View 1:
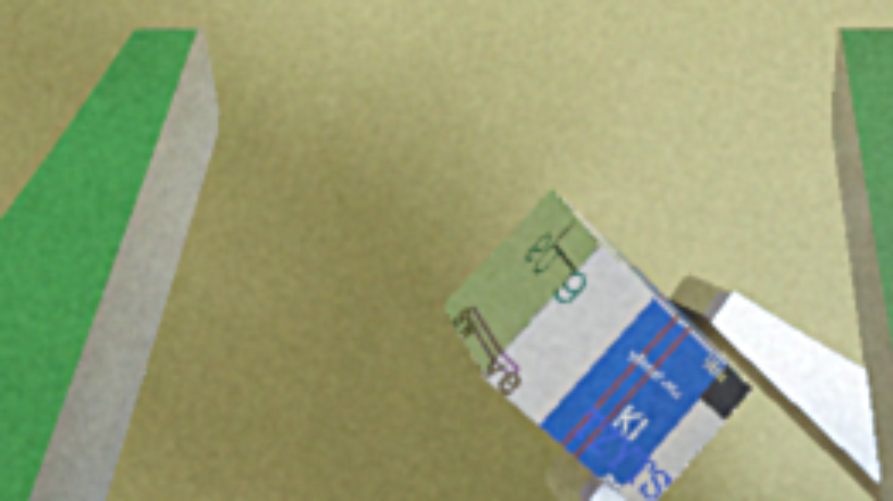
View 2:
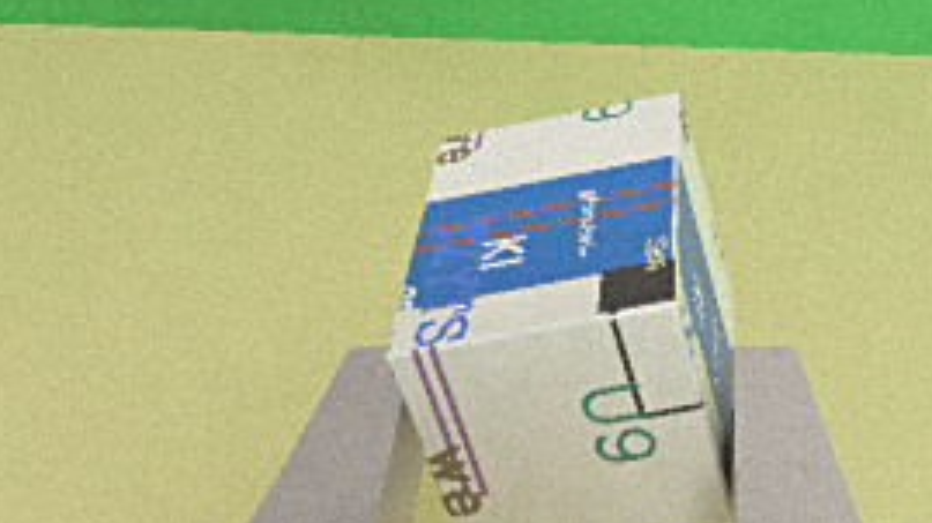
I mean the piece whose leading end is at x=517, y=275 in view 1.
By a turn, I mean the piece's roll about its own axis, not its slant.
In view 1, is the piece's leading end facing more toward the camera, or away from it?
toward
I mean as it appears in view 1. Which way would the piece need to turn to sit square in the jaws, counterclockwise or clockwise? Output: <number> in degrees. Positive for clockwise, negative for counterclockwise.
-13
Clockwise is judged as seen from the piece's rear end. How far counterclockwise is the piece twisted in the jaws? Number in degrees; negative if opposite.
13
